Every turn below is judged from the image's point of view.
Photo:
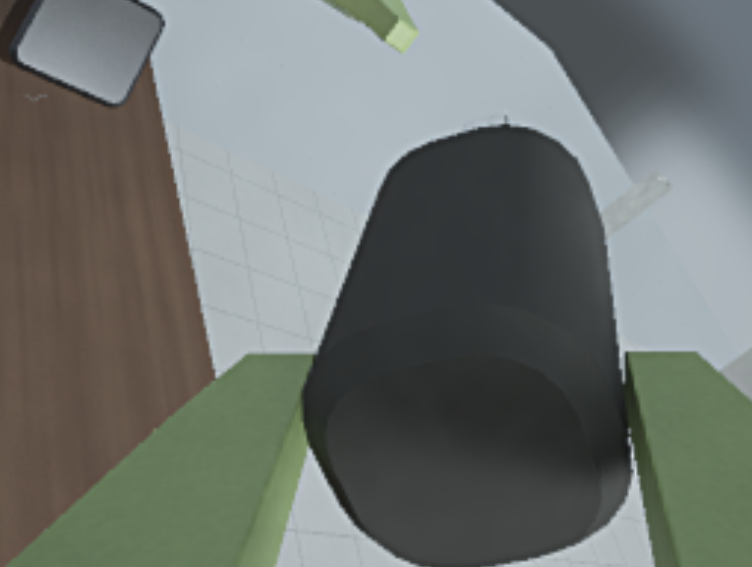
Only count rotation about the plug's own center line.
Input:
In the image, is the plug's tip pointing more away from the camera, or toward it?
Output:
Away

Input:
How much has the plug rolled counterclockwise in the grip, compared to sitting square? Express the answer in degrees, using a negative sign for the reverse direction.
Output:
17
